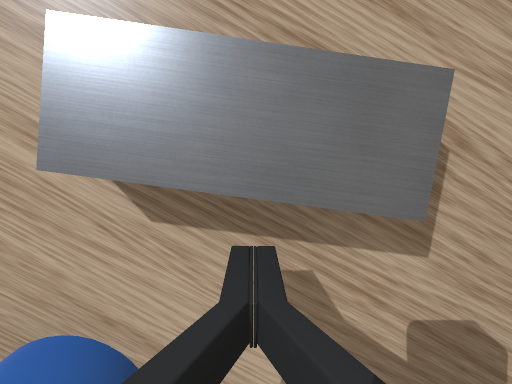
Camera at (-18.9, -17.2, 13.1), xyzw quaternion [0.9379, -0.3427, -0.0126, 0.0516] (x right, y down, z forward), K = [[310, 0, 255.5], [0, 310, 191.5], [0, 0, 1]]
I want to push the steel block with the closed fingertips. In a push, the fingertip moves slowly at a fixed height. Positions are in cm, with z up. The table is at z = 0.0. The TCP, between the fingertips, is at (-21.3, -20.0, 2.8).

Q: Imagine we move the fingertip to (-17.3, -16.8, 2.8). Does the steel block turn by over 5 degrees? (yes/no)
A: yes
